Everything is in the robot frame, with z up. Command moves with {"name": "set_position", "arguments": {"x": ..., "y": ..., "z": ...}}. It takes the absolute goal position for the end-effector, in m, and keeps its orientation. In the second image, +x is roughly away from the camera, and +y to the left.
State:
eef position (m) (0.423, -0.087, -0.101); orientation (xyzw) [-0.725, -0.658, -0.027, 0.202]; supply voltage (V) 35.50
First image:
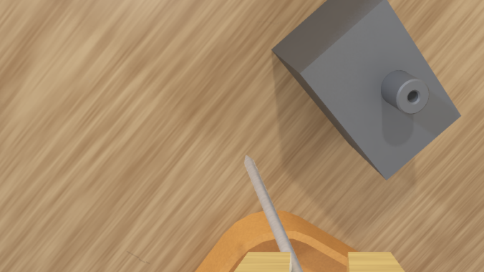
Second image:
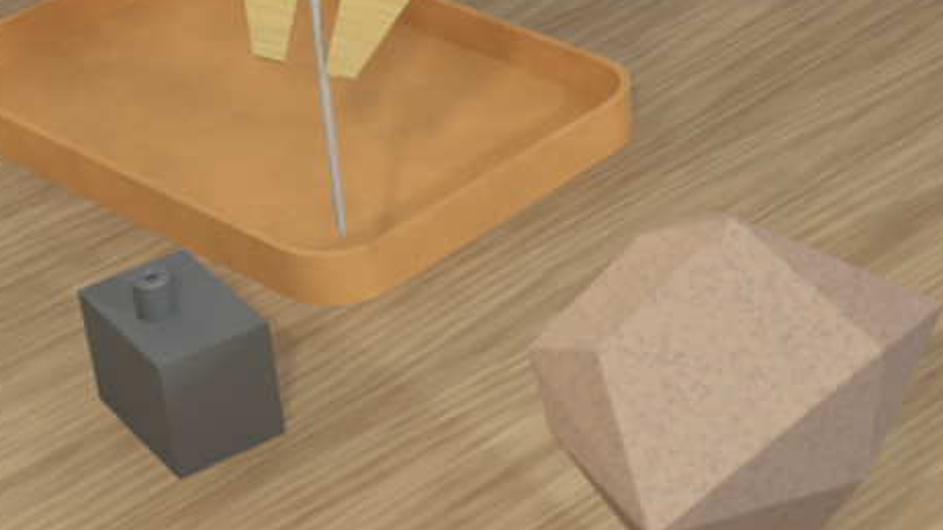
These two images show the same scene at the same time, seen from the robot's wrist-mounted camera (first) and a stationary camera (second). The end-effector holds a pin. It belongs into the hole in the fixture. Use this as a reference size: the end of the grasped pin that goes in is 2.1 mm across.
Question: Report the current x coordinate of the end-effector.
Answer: 0.423

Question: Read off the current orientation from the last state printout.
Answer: [-0.725, -0.658, -0.027, 0.202]
